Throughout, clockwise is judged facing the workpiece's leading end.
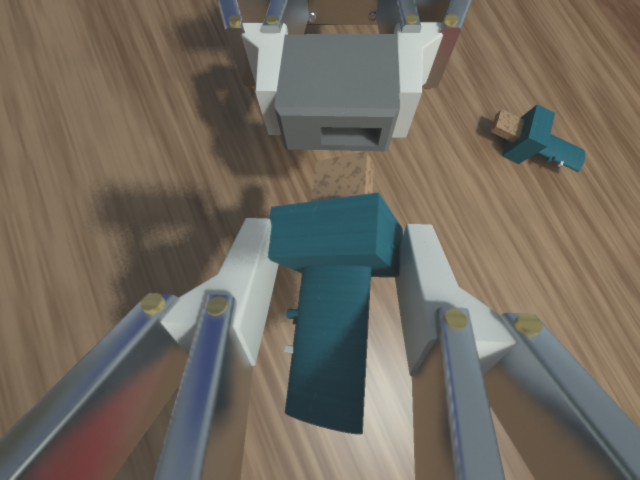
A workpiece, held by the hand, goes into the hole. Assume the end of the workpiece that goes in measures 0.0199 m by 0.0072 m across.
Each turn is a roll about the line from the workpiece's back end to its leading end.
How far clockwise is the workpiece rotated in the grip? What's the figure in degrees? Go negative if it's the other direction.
25.5
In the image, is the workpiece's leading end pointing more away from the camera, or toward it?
Away
